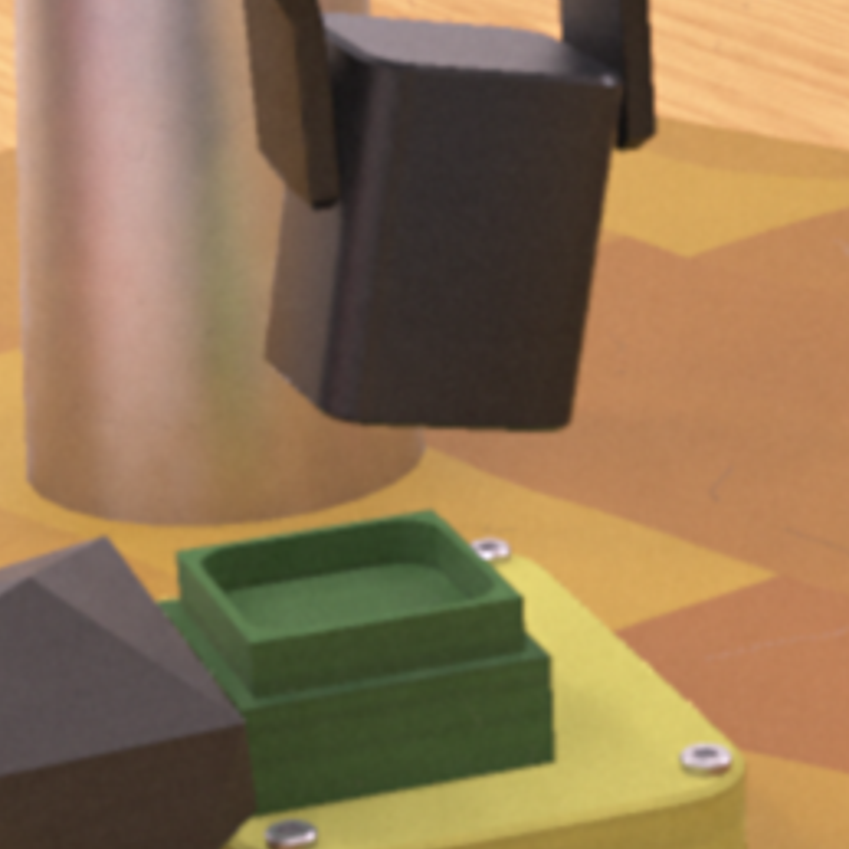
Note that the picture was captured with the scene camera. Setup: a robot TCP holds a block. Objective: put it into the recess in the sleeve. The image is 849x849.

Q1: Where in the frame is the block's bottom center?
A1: (414, 394)

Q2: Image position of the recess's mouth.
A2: (345, 573)

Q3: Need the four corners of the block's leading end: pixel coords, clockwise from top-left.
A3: (259, 354), (490, 365), (576, 434), (332, 424)

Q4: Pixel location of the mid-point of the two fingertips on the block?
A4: (457, 162)

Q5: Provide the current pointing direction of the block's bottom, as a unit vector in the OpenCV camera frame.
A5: [-0.13, 0.93, 0.34]

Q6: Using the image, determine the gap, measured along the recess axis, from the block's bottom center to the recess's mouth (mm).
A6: 25.9 mm

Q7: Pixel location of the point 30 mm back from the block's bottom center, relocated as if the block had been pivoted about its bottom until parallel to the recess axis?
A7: (398, 85)

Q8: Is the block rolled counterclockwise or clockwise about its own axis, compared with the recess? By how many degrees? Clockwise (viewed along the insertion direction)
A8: 0°

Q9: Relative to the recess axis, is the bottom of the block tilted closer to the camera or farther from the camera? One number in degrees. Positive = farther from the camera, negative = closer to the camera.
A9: -4

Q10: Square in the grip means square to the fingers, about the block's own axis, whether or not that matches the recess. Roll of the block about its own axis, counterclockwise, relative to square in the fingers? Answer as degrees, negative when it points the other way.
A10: 0

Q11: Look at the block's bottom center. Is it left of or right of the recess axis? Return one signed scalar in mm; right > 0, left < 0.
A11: 7.9

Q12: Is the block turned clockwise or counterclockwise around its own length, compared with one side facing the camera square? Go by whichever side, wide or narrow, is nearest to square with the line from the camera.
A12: counterclockwise

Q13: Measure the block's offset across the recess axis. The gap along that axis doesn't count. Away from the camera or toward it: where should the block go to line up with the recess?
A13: Away from it

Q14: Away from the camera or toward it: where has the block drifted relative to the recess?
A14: Toward it

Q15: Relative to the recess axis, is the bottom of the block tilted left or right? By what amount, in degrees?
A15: left, 11°
